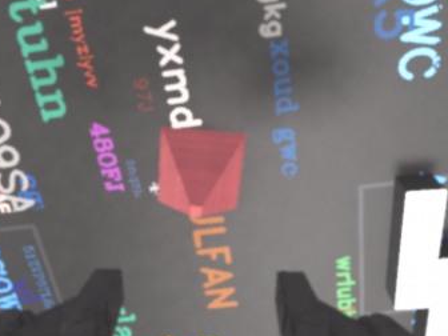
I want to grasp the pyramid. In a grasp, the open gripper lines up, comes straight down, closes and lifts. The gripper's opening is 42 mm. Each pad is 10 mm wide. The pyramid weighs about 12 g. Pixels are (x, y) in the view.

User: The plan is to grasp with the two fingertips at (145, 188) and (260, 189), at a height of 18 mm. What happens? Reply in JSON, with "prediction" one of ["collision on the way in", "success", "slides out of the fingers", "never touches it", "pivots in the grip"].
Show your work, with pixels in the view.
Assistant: Way in: clear.
The fingers overlap it by 16 mm from their tips.
Width at the pads: 17 mm
Once gripped, the pads press on it about 25° from head-on.
Weight: about 12 g
Center of mass: (199, 179), 0 mm horizontally from the middle of where it's gripped
The pads can hold that.
Answer: {"prediction": "success"}
